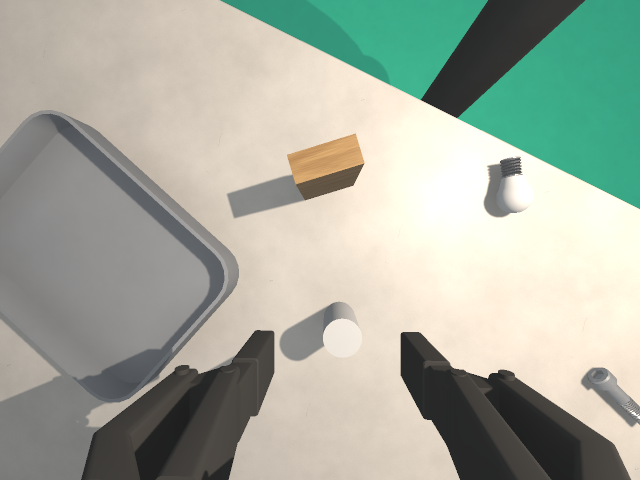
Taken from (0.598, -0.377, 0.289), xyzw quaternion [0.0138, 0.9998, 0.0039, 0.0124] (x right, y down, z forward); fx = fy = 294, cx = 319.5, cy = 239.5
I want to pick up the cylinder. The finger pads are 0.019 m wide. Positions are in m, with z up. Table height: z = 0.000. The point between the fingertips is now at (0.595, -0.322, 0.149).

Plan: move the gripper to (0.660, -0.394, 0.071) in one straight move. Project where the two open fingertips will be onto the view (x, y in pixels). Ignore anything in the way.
(204, 216) and (284, 217)

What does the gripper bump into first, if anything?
Nothing
